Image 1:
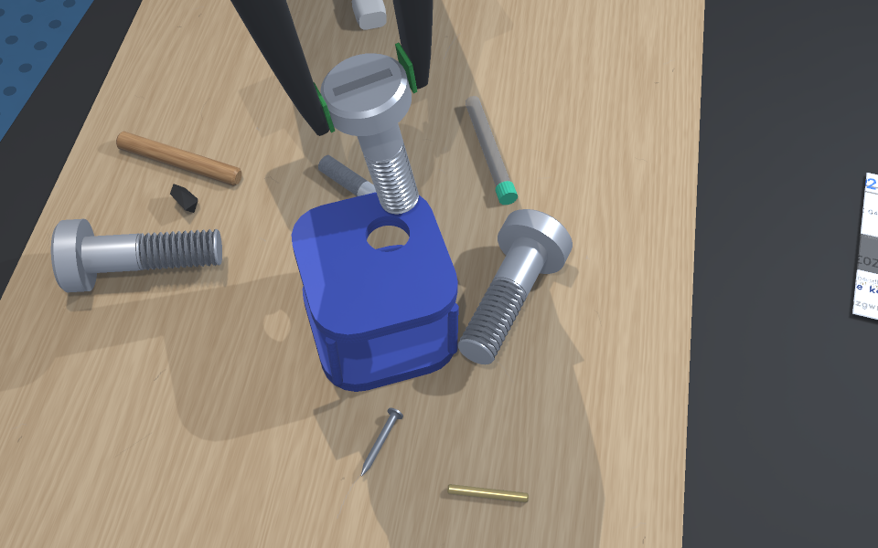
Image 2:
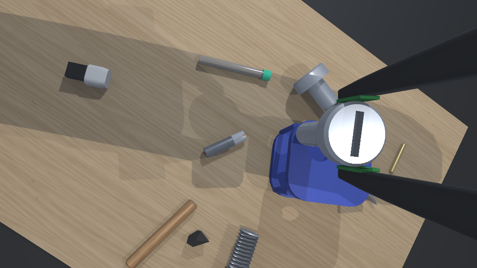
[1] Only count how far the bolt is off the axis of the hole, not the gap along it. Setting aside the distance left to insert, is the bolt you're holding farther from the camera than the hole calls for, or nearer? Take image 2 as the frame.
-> Nearer

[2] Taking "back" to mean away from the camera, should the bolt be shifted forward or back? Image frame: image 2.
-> back

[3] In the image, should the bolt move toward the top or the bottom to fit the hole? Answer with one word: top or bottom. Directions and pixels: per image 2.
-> bottom

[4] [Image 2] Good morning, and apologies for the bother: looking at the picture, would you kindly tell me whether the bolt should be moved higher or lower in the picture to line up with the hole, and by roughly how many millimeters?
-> Lower, by 16 mm

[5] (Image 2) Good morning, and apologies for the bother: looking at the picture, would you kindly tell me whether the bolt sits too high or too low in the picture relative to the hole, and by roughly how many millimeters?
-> Too high, by 16 mm

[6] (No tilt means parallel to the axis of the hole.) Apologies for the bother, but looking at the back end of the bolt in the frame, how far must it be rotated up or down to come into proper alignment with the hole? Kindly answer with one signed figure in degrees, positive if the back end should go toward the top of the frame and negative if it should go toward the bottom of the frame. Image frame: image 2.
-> +7°

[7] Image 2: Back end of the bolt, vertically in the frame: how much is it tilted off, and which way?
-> 7°, down

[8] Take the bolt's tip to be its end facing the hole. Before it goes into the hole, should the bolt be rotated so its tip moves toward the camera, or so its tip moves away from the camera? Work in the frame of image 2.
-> It should be rotated so its tip moves toward the camera.

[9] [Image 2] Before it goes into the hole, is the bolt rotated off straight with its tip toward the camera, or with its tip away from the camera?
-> It's rotated with its tip away from the camera.

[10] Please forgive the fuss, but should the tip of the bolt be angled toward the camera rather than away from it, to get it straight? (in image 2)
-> Yes
